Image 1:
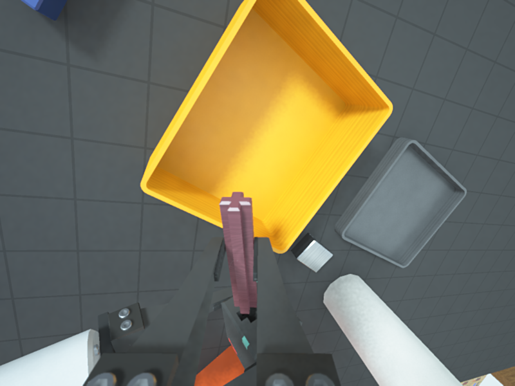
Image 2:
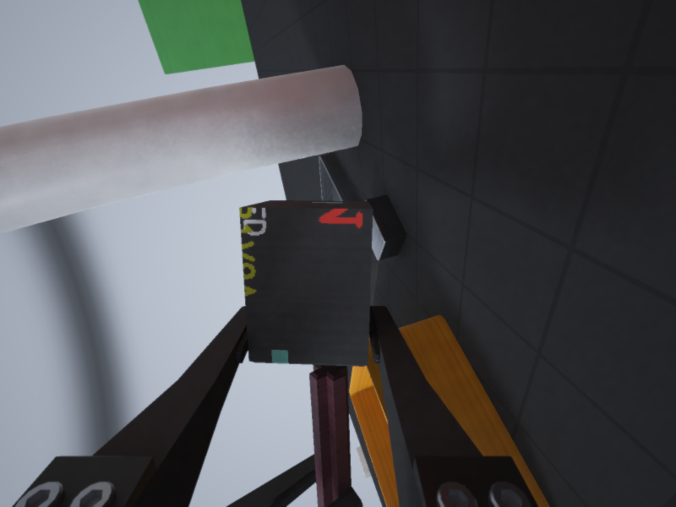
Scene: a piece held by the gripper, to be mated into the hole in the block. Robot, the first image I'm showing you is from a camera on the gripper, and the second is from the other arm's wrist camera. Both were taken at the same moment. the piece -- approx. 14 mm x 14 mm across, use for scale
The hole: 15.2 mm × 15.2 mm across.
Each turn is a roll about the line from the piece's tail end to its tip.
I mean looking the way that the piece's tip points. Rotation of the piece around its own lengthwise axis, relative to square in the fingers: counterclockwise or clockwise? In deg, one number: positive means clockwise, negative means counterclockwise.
3.7
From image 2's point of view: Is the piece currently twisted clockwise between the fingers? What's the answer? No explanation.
no
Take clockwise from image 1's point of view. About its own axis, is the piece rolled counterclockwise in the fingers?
no
